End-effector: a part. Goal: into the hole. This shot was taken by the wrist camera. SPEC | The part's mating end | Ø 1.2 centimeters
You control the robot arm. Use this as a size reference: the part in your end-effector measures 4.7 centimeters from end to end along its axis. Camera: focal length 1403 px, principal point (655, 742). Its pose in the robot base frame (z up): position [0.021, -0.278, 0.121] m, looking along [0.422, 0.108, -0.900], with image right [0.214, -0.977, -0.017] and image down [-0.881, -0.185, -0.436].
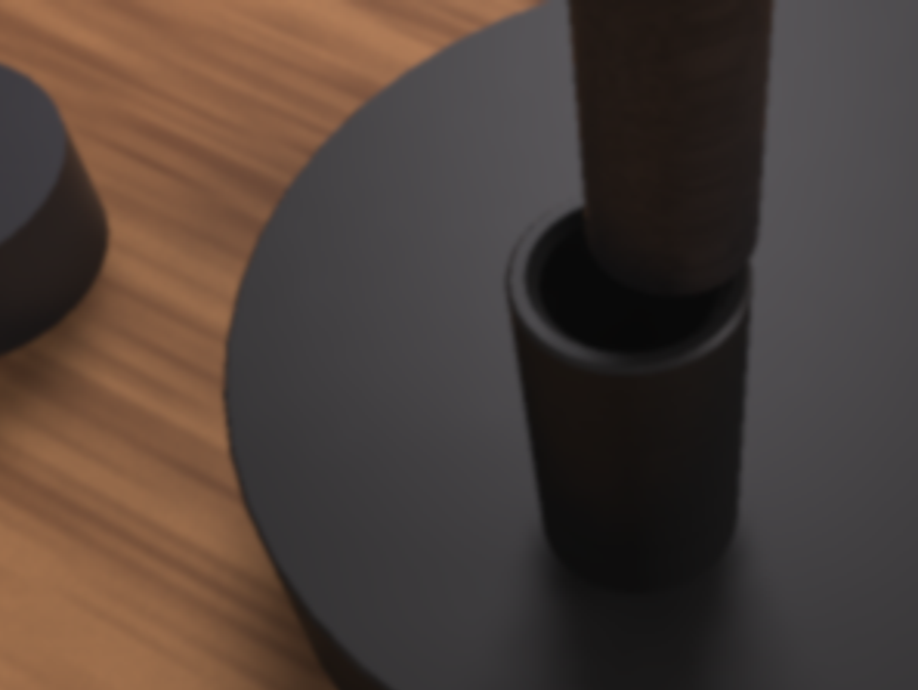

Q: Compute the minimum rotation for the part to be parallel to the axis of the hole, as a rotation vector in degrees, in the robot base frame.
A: [0, 0, 0]
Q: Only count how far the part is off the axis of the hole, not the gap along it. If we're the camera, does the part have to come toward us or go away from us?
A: toward us
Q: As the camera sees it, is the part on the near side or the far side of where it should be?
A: the far side
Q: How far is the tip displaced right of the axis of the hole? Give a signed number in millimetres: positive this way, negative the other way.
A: 3
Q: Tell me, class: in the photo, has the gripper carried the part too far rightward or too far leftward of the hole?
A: It has carried it too far rightward.
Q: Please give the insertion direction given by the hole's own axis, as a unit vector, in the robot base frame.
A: [0.00, 0.00, -1.00]
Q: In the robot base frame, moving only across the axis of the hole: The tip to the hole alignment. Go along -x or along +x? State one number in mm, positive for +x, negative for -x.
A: -3
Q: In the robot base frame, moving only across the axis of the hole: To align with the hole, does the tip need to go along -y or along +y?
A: +y
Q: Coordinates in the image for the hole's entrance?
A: (628, 273)
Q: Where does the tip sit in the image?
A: (672, 229)
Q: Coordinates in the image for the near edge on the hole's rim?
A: (629, 344)
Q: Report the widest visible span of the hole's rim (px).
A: 183 px
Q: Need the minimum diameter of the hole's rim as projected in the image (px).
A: 138 px
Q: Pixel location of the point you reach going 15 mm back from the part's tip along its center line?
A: (671, 38)
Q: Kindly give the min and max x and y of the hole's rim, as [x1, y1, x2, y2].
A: [537, 206, 720, 344]
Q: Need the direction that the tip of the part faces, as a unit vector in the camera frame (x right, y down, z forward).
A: [0.02, 0.44, 0.90]
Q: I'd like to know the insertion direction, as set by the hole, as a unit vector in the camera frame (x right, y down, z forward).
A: [0.02, 0.44, 0.90]
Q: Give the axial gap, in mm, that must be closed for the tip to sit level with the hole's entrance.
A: 1 mm
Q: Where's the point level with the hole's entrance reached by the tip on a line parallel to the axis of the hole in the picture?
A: (672, 244)
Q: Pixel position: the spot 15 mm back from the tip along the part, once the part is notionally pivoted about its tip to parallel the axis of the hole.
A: (671, 38)
